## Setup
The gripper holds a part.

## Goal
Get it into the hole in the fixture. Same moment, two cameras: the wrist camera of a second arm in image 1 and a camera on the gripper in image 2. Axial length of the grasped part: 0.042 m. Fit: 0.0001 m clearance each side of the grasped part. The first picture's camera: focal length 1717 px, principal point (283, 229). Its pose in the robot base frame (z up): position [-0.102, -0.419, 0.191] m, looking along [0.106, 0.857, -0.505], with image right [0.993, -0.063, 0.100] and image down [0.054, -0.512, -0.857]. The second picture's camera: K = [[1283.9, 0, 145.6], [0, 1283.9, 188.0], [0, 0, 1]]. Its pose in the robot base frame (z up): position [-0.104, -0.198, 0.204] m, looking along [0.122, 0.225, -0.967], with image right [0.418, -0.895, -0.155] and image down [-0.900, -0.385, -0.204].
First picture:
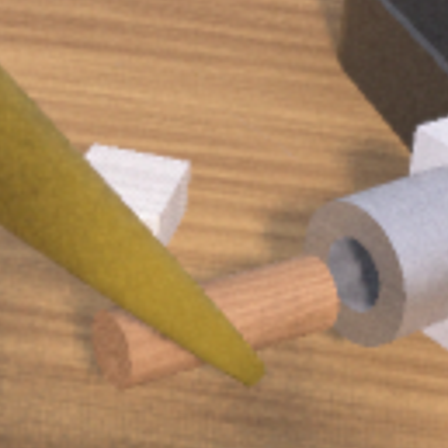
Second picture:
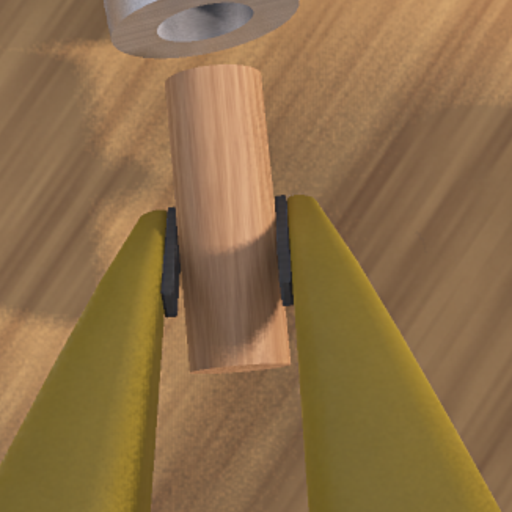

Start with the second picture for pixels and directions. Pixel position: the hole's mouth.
(205, 22)
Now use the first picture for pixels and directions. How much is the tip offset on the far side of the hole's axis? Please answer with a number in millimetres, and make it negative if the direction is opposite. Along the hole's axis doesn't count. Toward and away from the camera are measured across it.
2
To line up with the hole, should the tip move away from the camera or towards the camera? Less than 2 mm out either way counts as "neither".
neither
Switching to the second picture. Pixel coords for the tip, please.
(212, 79)
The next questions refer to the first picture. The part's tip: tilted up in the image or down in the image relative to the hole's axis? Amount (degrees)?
down, 3.6°
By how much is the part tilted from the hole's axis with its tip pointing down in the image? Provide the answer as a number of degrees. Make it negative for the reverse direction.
3.6
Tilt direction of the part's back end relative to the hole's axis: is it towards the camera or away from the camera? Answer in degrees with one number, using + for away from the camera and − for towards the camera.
4.9
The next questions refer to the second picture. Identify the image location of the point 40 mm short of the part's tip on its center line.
(238, 354)
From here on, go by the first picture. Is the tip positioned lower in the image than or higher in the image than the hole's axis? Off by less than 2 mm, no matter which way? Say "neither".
neither
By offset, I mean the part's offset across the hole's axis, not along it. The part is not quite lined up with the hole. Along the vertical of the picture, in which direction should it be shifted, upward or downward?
Upward
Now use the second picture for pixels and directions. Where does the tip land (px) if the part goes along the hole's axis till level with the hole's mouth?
(201, 27)
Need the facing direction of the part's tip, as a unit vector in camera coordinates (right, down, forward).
[-0.08, -0.97, 0.21]
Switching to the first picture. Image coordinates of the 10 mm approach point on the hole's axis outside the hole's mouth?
(311, 289)
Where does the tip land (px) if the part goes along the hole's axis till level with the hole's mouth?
(349, 279)
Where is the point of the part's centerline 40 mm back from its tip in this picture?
(121, 347)
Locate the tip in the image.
(315, 292)
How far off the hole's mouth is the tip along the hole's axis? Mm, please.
8 mm
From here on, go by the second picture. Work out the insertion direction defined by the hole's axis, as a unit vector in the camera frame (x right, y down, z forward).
[-0.18, -0.96, 0.23]
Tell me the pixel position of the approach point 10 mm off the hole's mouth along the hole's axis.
(218, 86)
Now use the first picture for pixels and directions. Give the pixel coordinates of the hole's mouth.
(353, 274)
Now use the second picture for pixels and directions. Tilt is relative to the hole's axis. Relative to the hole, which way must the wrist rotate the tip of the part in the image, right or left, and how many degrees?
Left, 6.1 degrees
